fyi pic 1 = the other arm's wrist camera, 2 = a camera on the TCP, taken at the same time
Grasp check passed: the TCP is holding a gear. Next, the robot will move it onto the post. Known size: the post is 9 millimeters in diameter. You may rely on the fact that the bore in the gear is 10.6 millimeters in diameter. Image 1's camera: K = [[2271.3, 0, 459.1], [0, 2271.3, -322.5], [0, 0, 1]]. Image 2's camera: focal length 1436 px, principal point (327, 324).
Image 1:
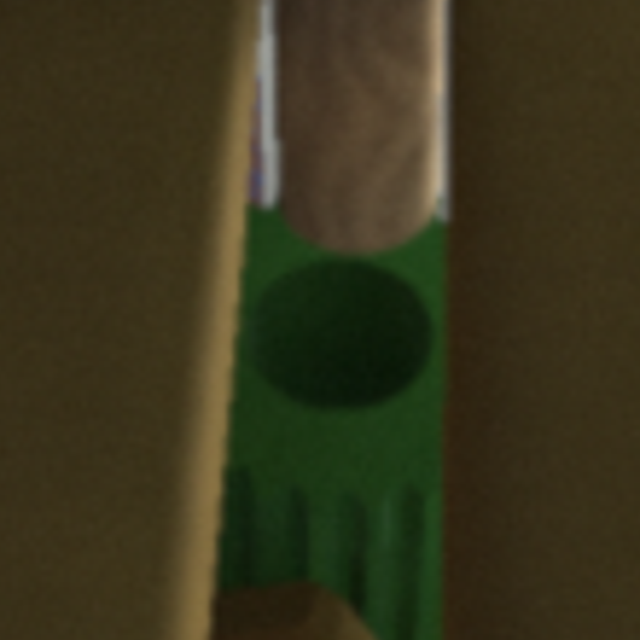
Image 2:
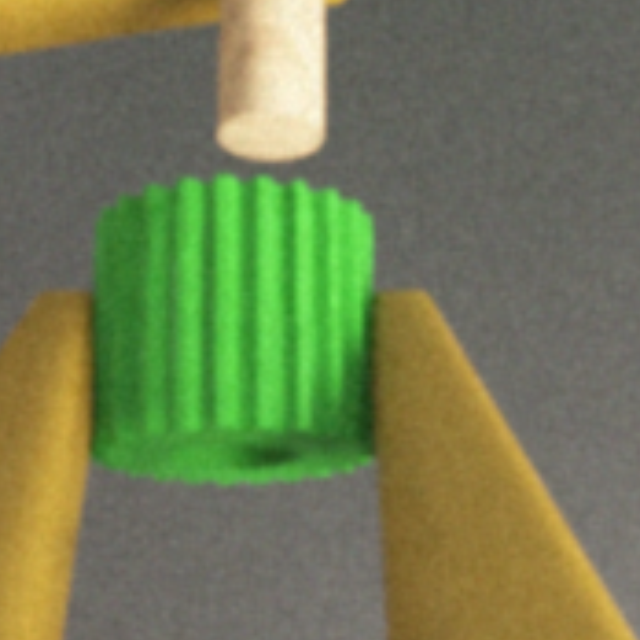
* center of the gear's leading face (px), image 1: (340, 332)
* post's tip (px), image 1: (357, 190)
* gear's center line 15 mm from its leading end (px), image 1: (335, 491)
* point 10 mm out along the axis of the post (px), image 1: (357, 310)
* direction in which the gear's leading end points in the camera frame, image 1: [0.05, -0.81, -0.58]
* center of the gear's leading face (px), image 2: (233, 228)
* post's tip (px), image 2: (270, 136)
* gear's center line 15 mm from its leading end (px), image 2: (233, 402)
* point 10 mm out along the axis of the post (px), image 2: (269, 245)
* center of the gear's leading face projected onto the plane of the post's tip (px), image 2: (235, 137)
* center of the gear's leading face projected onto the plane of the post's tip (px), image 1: (340, 230)

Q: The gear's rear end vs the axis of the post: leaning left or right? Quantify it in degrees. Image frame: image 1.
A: left, 1°
